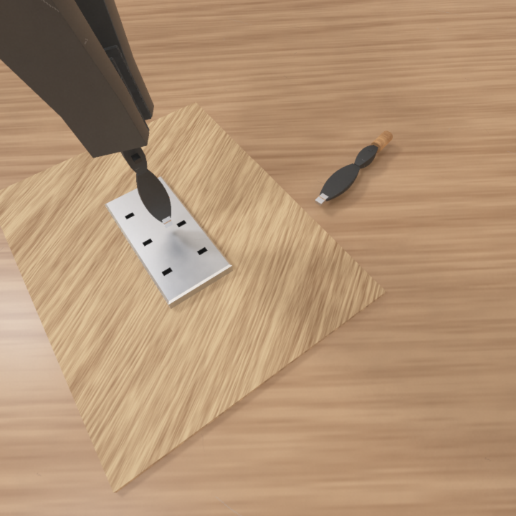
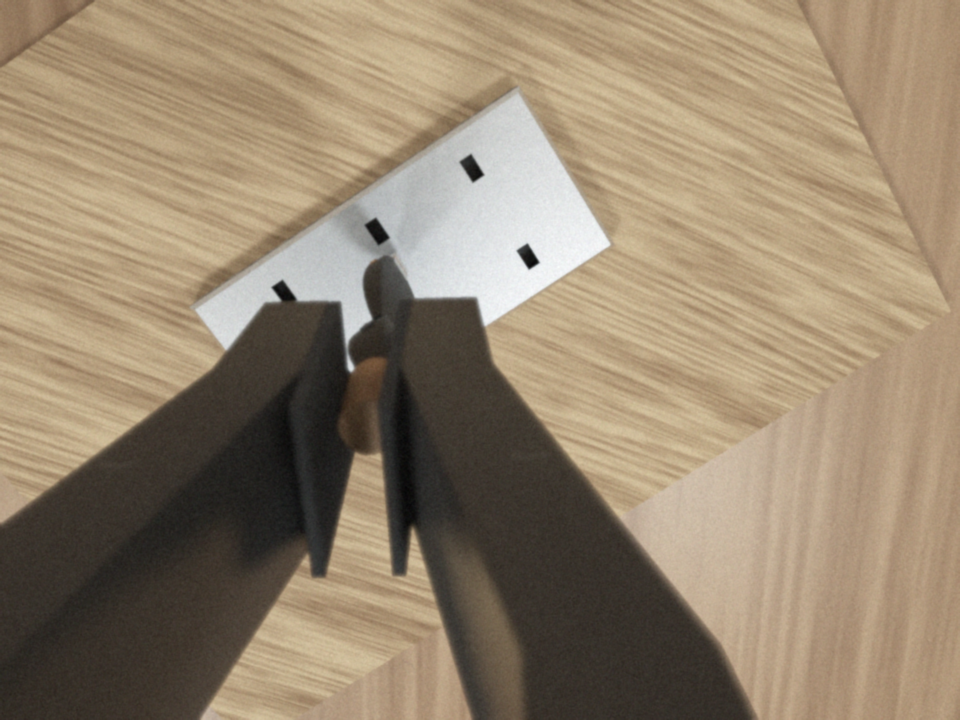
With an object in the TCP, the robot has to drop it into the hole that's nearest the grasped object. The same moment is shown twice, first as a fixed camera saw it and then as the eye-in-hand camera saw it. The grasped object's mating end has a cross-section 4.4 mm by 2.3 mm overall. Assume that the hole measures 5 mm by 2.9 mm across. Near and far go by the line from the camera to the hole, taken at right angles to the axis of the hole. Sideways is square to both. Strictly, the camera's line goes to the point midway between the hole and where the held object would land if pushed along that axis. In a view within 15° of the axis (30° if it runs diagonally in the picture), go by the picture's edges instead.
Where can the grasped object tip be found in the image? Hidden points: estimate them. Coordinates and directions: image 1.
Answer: (168, 225)

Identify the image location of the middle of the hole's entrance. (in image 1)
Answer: (181, 223)

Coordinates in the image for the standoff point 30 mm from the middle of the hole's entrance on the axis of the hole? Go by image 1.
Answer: (169, 186)

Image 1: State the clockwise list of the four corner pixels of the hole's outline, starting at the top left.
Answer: (176, 224), (184, 219), (186, 223), (178, 227)

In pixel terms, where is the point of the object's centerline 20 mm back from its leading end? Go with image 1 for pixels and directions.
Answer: (155, 199)

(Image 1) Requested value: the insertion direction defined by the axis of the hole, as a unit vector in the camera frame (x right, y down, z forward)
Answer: [0.03, 0.53, 0.85]

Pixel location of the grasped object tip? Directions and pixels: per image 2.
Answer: (397, 263)

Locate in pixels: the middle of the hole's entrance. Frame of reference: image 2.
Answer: (377, 231)

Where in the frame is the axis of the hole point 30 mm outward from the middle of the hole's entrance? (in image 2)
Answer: (374, 258)

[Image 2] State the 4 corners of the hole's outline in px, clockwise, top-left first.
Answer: (363, 225), (376, 216), (390, 238), (378, 246)

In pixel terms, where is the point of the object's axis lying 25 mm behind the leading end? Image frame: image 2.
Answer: (390, 304)

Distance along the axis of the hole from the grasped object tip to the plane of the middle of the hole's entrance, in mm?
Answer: 4 mm

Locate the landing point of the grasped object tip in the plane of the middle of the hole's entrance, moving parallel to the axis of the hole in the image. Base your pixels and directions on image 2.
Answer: (397, 259)

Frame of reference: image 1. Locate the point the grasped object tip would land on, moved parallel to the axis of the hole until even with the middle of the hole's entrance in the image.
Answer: (170, 229)

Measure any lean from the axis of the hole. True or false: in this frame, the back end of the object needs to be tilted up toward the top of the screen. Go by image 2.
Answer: True

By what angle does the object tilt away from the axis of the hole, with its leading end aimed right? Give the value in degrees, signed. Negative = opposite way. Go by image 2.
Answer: 3

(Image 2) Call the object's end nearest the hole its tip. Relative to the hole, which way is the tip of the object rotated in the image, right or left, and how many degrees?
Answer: Right, 3 degrees

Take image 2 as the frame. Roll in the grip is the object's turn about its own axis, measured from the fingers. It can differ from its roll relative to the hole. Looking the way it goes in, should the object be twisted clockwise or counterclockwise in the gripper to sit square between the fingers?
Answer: It should be twisted clockwise in the gripper.

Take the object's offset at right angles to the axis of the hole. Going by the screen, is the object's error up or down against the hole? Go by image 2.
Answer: The error is down on the screen.

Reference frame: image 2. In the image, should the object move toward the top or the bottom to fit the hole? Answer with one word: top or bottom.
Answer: top

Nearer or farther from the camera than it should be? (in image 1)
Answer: nearer

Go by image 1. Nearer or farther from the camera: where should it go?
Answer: farther

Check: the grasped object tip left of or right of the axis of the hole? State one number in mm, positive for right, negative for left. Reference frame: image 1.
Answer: -7

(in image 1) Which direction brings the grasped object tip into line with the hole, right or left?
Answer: Right
